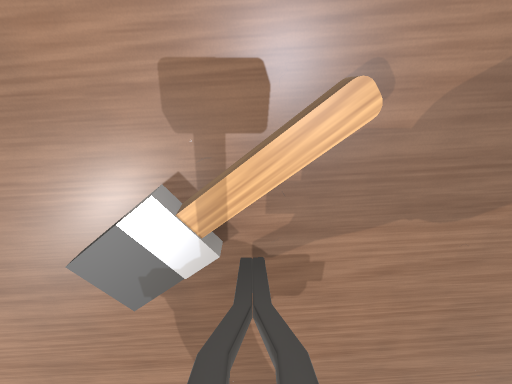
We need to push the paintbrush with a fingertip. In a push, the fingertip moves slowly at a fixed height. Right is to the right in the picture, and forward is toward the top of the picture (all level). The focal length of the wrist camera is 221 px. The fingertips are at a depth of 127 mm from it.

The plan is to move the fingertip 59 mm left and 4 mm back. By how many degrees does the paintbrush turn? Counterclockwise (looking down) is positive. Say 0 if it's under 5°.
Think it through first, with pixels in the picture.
The push goes from [252, 265] to [149, 272].
In the picture, it goes mostly left.
The center of mass is at [189, 222].
The push's line passes below the center of mass.
Pushing left, below the center of mass, turns it clockwise.
Answer: -13
